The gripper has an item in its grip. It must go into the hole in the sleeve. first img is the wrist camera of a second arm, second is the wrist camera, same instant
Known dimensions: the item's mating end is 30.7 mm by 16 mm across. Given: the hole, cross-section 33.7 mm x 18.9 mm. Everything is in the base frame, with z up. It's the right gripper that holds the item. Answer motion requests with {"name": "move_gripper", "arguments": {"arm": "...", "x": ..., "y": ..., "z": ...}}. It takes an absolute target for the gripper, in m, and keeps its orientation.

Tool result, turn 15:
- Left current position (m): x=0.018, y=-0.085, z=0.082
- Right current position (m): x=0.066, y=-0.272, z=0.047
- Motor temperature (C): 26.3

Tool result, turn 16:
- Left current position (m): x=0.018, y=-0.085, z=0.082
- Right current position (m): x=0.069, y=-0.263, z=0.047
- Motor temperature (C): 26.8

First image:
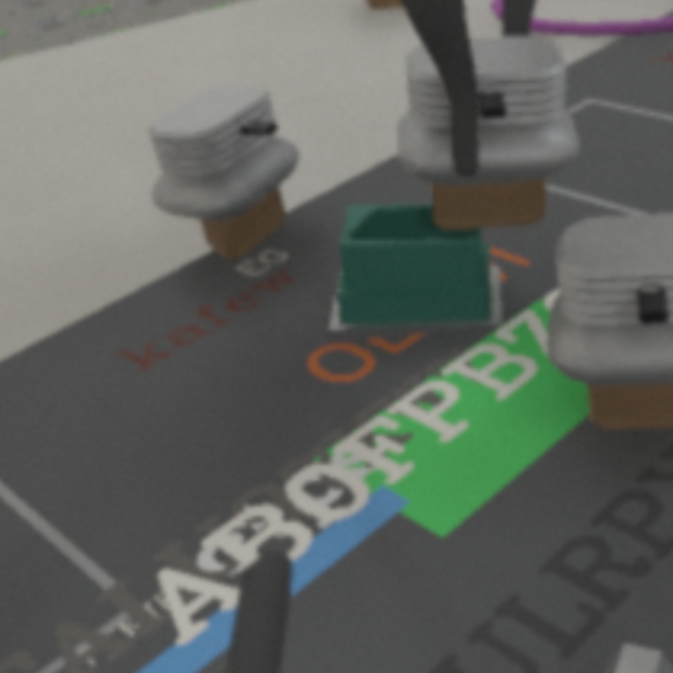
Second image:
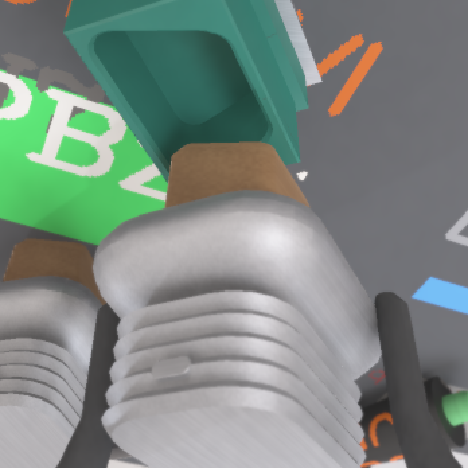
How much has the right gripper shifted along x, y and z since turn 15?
x=0.003, y=0.009, z=0.000

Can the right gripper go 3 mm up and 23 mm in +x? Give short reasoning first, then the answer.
Now at x=0.069, y=-0.263, z=0.047
Move by x=0.023, y=0.000, z=0.003
x: 0.069 + 0.023 = 0.092
y: -0.263 + 0.000 = -0.263
z: 0.047 + 0.003 = 0.050
Answer: {"name": "move_gripper", "arguments": {"arm": "right", "x": 0.092, "y": -0.263, "z": 0.050}}
